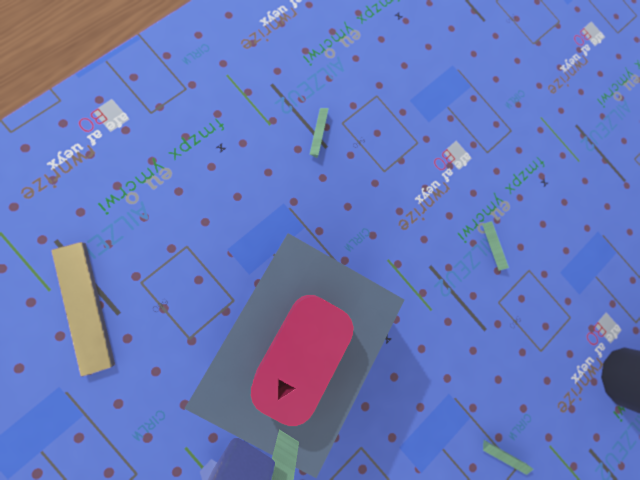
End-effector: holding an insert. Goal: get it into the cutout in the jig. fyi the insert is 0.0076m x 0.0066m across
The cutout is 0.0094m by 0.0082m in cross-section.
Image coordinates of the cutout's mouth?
[284, 389]
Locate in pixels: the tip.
[285, 441]
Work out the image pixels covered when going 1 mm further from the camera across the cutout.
2.2
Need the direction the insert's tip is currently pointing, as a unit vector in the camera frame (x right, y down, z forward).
[0.00, 0.00, 1.00]
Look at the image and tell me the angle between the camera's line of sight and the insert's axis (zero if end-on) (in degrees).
33
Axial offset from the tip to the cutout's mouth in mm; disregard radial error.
49 mm
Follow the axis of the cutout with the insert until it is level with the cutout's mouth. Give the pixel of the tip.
[284, 389]
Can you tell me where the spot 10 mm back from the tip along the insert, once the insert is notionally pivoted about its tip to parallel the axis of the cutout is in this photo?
[285, 458]
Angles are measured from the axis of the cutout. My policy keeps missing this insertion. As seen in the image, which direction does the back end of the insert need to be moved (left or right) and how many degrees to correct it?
Right, 8 degrees
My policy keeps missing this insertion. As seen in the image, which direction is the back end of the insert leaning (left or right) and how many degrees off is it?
Left, 8 degrees
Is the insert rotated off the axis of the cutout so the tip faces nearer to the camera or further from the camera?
nearer
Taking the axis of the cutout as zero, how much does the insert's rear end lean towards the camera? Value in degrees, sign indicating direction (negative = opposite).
-7
